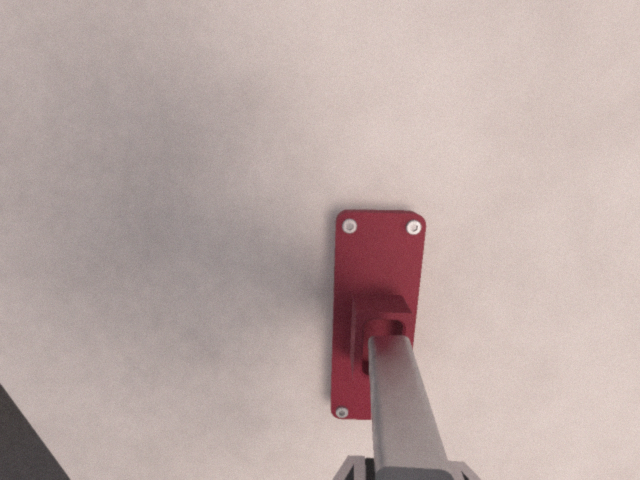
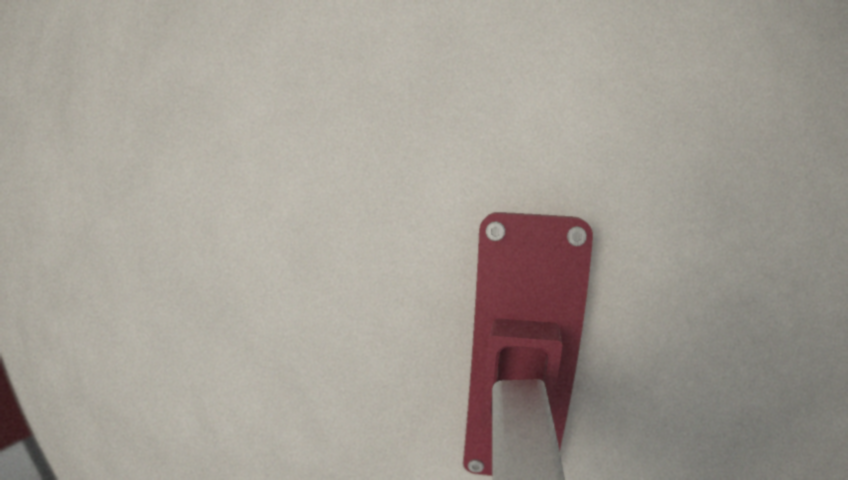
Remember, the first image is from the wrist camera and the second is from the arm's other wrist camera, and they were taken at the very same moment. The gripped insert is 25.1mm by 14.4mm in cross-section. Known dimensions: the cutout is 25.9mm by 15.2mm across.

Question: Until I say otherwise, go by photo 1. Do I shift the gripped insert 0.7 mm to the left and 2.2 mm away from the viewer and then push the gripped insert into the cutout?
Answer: Not yet. Swing the gripped insert's tail end 5° to the right and 5° away from the viewer, pivoting on its tip. Roll it 5° clockwise, as seen from its tail end. Then make that move, and push it straight in.
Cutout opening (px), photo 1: (382, 349)
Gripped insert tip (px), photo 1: (389, 368)
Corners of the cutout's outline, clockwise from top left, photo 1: (365, 320), (404, 321), (398, 377), (361, 376)
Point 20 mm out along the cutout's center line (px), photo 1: (393, 386)
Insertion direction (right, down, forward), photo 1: [0.02, -0.26, 0.97]
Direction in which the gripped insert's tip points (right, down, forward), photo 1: [0.13, -0.20, 0.97]
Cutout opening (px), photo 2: (520, 386)
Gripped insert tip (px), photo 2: (517, 416)
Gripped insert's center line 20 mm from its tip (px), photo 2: (522, 463)
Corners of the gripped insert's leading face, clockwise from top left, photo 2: (492, 380), (545, 378), (540, 447), (492, 449)
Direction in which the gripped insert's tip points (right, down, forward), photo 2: [0.13, -0.20, 0.97]
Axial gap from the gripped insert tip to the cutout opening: 13.7 mm
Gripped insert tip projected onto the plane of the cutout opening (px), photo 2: (519, 393)
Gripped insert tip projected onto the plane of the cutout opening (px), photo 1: (382, 344)
